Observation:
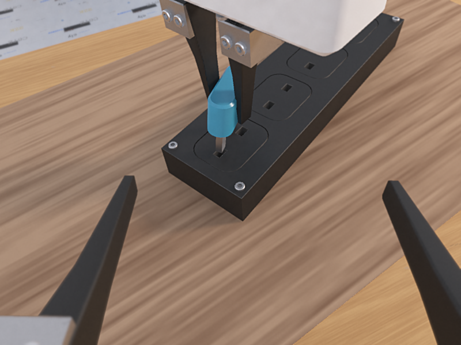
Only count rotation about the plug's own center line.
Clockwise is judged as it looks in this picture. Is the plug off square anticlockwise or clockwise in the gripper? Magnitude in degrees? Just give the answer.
22° anticlockwise
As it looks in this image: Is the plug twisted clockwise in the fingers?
no
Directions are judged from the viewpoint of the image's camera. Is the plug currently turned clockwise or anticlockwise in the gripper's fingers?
anticlockwise
